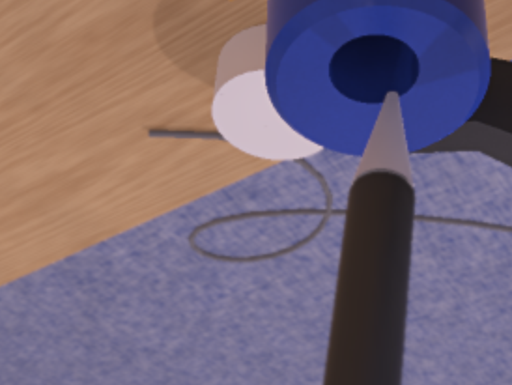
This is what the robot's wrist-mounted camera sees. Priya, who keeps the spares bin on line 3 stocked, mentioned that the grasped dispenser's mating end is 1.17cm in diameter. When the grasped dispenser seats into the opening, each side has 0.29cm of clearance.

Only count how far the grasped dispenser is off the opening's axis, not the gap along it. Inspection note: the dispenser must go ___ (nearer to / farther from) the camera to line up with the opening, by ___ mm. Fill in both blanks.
Nearer to, 4.8 mm

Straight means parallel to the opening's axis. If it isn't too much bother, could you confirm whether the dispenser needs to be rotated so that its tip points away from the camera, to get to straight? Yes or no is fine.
No

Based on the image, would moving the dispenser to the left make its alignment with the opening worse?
No

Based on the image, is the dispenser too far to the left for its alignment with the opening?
No

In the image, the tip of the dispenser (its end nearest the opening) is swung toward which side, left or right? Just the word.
right

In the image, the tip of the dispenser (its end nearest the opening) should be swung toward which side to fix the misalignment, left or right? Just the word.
left

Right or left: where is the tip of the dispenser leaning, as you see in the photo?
right
